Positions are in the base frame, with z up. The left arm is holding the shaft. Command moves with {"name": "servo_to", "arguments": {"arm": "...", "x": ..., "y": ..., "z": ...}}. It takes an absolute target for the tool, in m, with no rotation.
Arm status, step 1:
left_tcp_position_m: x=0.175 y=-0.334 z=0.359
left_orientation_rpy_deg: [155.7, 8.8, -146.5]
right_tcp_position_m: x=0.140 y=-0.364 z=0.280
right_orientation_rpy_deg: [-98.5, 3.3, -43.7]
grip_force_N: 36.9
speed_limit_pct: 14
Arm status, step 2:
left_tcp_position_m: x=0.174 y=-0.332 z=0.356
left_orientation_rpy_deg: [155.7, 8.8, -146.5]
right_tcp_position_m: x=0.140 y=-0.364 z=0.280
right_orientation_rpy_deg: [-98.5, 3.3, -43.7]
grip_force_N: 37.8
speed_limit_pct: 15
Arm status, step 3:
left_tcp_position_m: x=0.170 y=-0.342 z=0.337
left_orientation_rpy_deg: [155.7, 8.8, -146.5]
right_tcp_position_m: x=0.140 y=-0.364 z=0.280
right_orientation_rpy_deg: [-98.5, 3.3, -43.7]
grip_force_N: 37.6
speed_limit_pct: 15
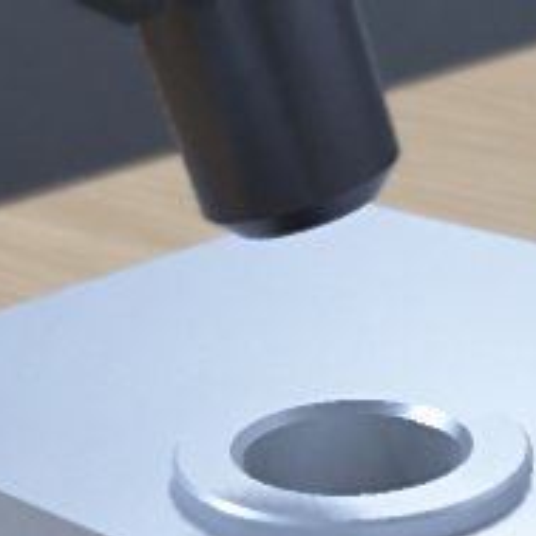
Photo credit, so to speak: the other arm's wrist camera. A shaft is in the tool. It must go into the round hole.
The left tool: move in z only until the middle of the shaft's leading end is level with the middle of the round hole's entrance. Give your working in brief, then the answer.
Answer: Now at x=0.170 y=-0.342 z=0.337
Move by x=0.000 y=0.000 z=-0.016
x: 0.170 + 0.000 = 0.170
y: -0.342 + 0.000 = -0.342
z: 0.337 - 0.016 = 0.321
=> {"name": "servo_to", "arguments": {"arm": "left", "x": 0.170, "y": -0.342, "z": 0.321}}
